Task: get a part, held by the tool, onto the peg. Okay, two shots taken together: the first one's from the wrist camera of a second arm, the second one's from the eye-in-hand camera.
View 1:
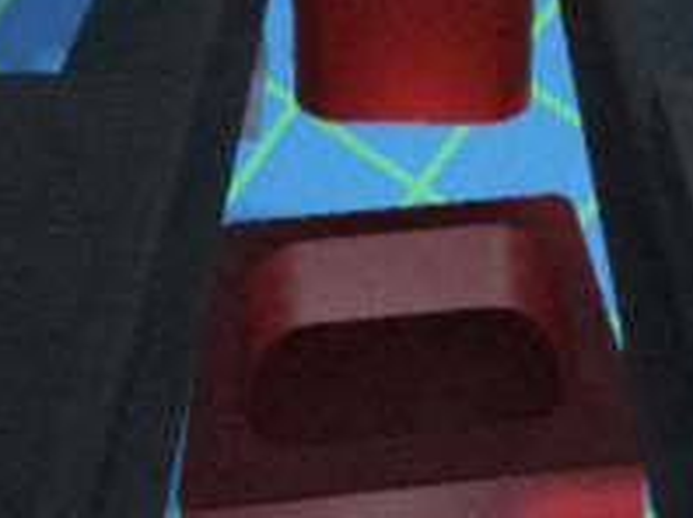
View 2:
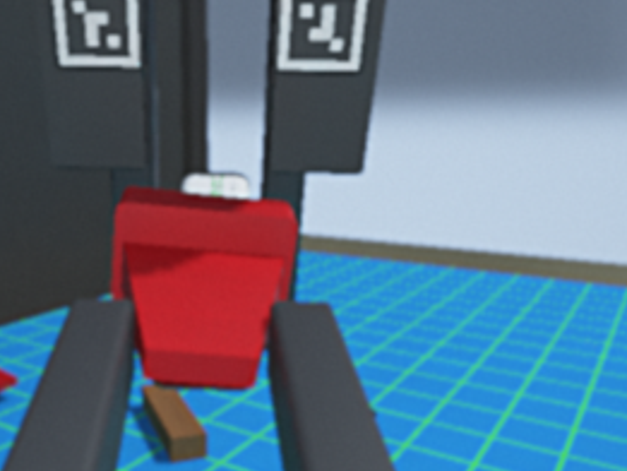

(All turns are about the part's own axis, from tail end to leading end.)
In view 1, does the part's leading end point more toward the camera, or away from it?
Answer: toward
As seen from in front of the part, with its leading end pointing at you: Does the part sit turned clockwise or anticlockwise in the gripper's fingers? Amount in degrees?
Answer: anticlockwise, 5°
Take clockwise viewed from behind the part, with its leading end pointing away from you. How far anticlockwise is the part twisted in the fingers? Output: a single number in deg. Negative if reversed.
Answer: -5
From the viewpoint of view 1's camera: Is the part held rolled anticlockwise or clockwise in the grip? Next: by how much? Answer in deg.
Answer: anticlockwise, 5°
